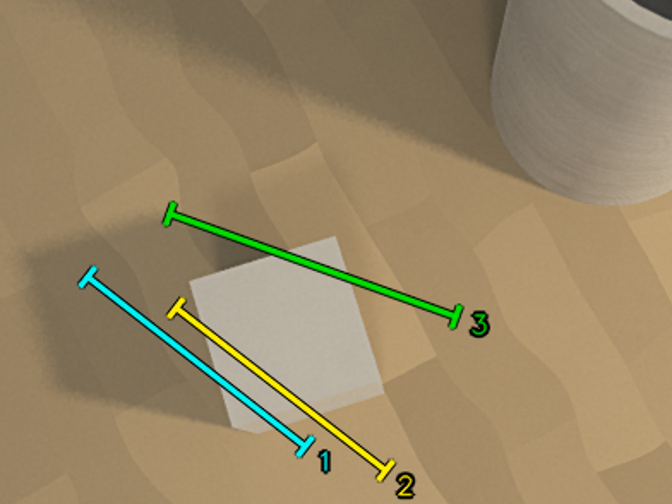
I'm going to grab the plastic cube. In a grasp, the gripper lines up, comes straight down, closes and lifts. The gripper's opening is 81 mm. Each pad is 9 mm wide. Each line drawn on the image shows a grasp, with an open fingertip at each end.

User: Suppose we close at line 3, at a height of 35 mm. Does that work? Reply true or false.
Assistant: false
